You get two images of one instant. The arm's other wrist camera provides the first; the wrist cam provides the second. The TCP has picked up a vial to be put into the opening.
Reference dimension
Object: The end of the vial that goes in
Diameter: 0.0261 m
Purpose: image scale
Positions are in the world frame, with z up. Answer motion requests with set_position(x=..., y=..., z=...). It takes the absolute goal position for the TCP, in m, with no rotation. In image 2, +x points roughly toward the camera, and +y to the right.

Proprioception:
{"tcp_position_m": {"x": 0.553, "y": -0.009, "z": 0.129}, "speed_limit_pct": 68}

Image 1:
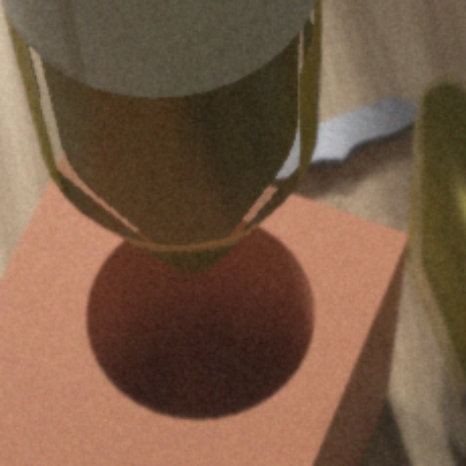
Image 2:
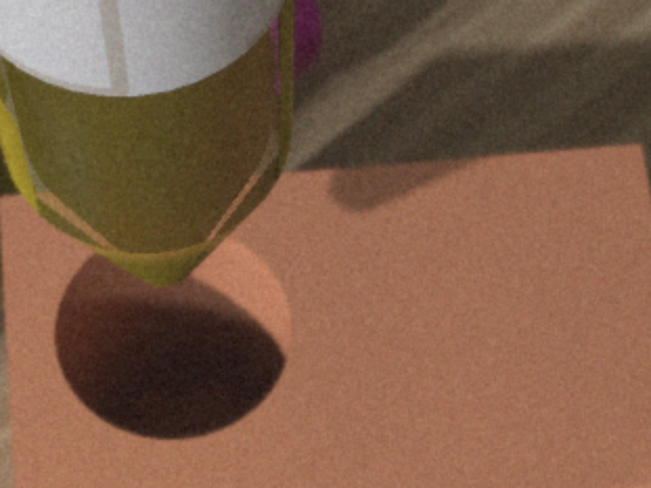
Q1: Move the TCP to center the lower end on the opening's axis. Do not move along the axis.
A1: set_position(x=0.553, y=-0.009, z=0.129)
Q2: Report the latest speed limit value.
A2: 68%
